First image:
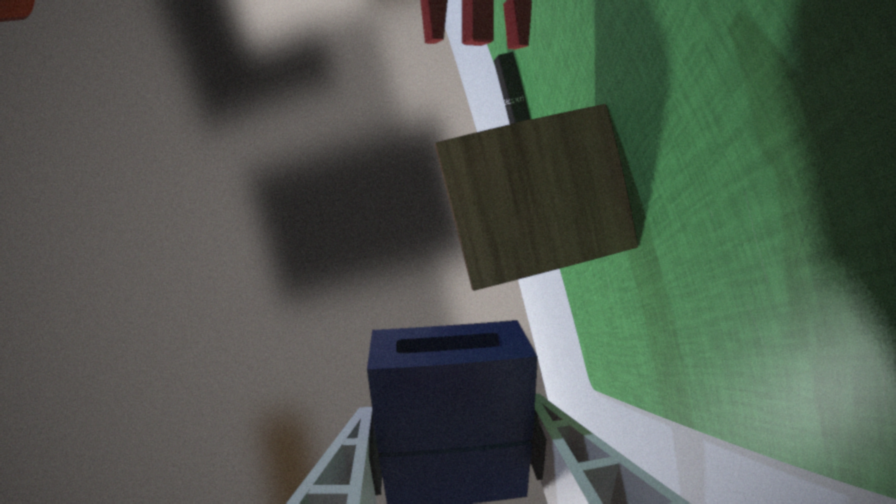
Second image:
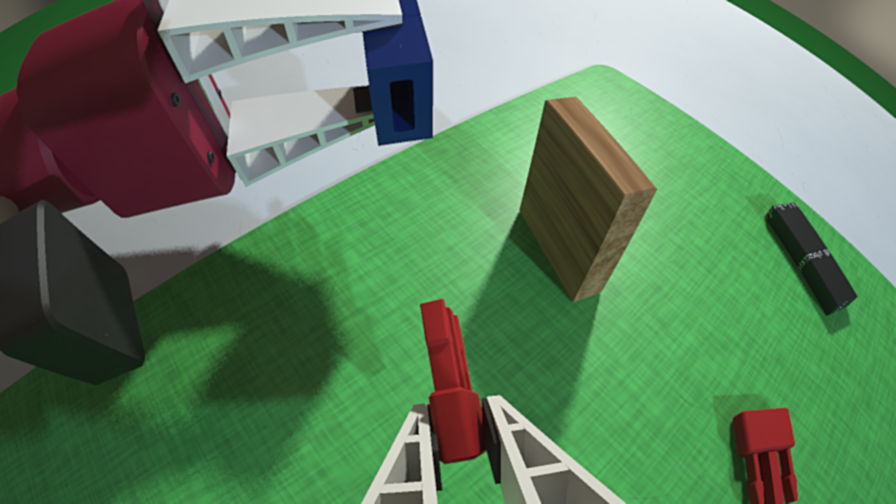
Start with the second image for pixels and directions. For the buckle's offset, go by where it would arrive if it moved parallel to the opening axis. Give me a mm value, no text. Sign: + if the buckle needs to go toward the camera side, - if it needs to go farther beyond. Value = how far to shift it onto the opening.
9
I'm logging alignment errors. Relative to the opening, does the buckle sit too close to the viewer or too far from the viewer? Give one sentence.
It sits too far from the viewer.
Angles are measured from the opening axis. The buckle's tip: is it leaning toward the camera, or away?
toward
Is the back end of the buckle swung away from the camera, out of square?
Yes
